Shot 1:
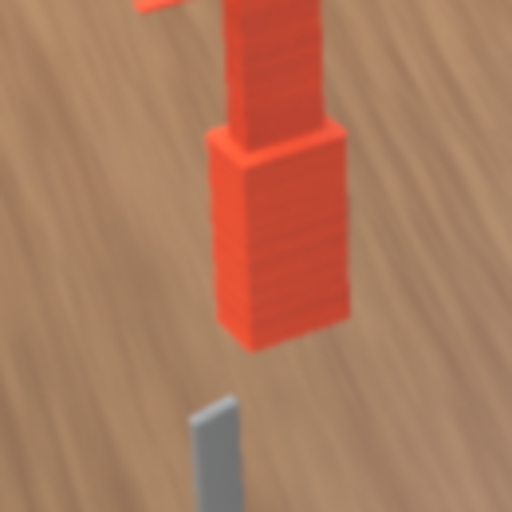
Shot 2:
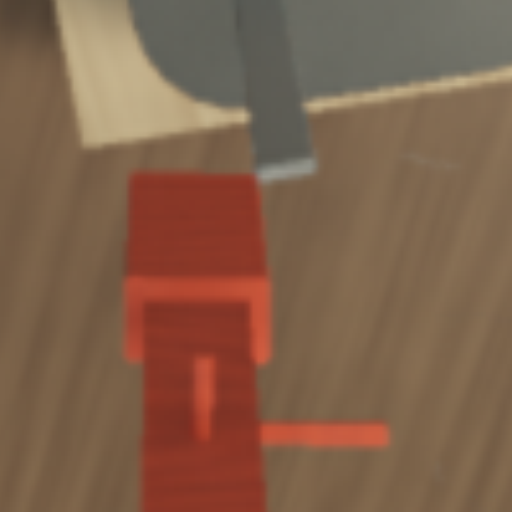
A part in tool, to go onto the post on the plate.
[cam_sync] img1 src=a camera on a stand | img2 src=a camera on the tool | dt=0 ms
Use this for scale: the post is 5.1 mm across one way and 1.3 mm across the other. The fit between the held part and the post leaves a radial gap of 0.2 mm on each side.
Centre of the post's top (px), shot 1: (213, 407)
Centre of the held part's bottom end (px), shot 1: (283, 320)
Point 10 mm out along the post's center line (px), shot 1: (207, 314)
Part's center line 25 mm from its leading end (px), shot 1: (274, 74)
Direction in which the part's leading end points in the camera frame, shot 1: [-0.03, 0.83, 0.56]
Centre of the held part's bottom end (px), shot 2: (193, 209)
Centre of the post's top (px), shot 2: (286, 171)
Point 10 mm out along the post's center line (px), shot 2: (294, 222)
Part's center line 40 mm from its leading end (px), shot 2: (201, 472)
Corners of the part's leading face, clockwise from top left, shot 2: (128, 170), (258, 172), (256, 247), (128, 245)
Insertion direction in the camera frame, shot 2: [0.01, -0.23, 0.97]
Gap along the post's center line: 6.0 mm
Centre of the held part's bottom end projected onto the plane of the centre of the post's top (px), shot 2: (191, 179)
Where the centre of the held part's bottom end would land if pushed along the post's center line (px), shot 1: (286, 374)
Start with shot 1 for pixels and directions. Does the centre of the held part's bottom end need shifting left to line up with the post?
Yes
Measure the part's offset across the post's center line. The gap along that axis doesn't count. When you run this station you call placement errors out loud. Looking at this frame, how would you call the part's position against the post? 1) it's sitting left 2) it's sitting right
2
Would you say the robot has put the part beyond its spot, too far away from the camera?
Yes
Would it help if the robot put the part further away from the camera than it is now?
No
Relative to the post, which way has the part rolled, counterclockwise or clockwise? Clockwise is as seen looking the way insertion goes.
Clockwise
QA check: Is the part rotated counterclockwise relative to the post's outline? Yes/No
No
